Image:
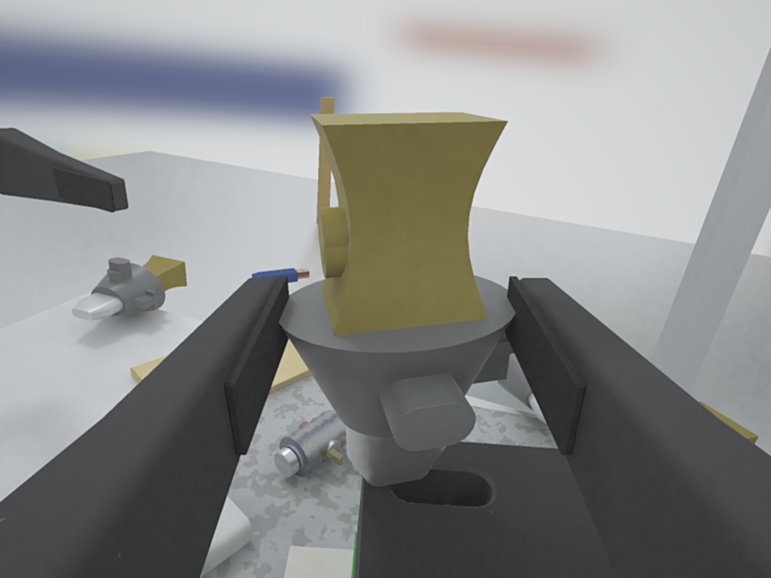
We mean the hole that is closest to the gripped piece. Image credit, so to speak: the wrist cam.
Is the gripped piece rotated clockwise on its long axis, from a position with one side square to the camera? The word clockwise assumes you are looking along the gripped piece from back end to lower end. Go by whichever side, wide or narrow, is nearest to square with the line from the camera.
No
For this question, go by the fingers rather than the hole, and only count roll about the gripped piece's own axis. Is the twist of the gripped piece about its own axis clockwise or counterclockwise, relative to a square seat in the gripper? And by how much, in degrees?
13.2 deg counterclockwise
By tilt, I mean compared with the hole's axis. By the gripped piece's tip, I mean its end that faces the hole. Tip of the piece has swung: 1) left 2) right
2
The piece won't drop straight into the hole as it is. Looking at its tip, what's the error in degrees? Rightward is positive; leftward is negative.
+5.2°
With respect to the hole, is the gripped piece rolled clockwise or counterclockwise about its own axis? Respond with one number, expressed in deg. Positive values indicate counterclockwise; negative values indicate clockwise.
+13.2
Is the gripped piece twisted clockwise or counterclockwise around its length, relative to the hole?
Counterclockwise
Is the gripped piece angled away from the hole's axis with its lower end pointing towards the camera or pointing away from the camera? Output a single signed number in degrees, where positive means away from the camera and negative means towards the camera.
+1.1
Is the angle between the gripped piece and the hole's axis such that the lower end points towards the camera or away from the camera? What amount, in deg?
1.1 deg away
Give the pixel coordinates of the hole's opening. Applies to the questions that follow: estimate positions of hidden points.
(441, 483)
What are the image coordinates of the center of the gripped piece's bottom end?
(396, 472)
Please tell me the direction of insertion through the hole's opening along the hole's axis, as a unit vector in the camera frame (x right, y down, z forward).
[-0.09, 0.91, 0.41]
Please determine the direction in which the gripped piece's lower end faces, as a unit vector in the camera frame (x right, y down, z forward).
[0.00, 0.91, 0.41]
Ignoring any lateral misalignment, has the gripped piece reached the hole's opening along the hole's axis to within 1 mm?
Yes
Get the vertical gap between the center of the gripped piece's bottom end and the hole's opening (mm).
1
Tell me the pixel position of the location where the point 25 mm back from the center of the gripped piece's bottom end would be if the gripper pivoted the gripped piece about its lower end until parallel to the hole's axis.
(408, 391)
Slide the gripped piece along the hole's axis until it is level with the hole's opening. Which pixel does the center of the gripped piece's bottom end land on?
(396, 475)
